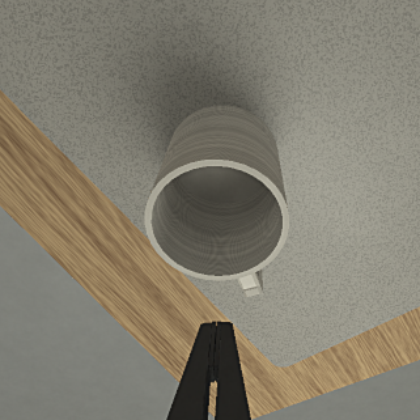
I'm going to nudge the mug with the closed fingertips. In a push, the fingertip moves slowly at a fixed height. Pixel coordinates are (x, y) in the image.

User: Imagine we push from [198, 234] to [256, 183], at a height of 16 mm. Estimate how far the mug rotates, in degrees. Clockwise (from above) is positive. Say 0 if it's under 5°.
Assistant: -40
